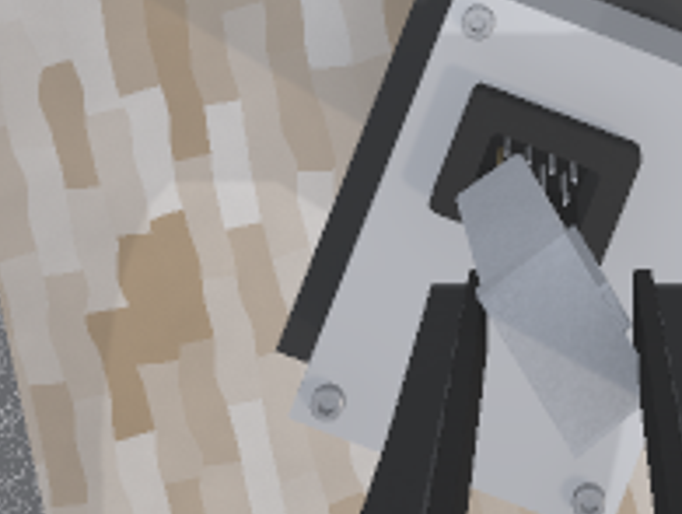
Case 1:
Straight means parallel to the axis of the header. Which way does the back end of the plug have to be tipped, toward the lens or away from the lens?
Away from the lens
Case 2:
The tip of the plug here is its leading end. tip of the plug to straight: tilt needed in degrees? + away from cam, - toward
-6°
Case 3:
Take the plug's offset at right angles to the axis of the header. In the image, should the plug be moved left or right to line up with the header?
Right
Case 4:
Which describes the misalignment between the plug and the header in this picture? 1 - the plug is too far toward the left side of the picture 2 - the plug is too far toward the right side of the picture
1
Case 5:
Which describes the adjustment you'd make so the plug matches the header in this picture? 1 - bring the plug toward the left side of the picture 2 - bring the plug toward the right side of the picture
2
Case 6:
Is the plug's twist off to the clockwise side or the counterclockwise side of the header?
clockwise
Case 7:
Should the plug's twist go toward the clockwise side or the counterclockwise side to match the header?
counterclockwise
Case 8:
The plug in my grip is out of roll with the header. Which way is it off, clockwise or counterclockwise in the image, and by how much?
Clockwise, by 38°.
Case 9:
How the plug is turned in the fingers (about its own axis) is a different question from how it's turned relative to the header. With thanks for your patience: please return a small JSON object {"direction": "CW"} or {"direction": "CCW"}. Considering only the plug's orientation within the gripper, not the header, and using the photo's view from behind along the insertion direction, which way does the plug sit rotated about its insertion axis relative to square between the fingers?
{"direction": "CCW"}
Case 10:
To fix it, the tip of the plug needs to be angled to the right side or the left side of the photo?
It needs to be angled to the right side.
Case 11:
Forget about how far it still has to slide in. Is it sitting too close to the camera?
Yes
